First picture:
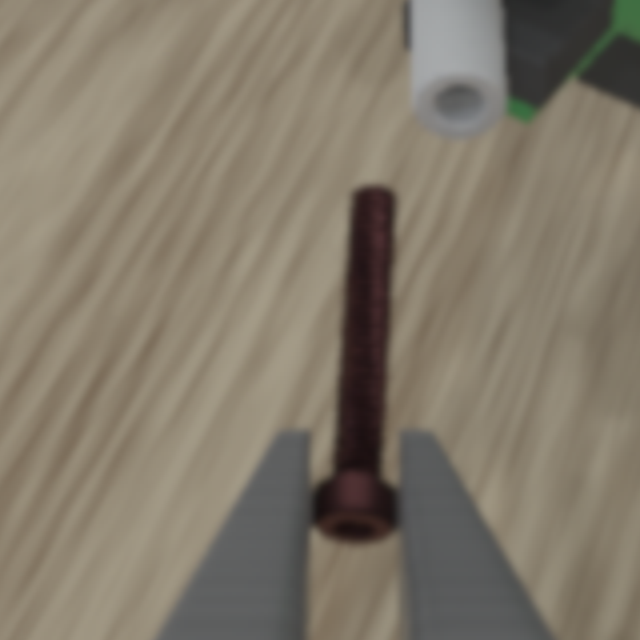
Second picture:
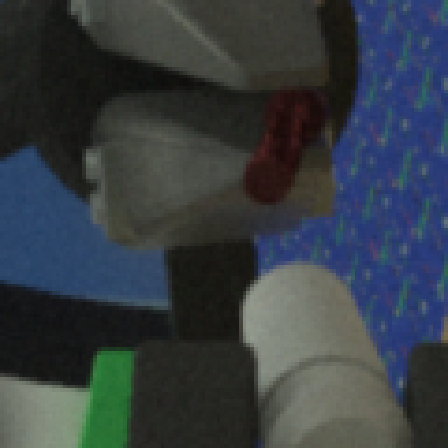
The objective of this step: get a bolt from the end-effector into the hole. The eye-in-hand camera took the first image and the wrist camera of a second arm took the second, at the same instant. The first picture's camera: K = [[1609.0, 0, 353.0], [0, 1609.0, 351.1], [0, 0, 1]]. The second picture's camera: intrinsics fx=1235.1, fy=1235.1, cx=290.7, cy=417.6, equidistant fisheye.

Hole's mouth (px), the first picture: (459, 107)
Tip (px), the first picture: (373, 196)
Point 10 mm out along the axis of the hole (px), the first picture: (461, 171)
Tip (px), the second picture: (266, 182)
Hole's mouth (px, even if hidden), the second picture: (298, 316)
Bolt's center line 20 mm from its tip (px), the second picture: (285, 138)
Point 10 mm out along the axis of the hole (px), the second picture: (288, 283)
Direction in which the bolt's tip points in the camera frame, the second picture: [-0.09, 0.43, -0.90]
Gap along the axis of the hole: 15.1 mm
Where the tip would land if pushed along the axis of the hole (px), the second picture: (278, 218)
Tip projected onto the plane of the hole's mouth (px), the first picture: (376, 97)
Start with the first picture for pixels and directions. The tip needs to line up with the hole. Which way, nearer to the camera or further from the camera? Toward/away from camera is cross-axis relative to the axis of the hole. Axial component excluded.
Further
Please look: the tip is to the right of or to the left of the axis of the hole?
Left
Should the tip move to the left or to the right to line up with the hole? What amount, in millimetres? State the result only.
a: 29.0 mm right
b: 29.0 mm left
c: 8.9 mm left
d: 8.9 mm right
d
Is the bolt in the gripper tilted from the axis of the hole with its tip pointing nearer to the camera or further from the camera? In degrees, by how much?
10 degrees nearer
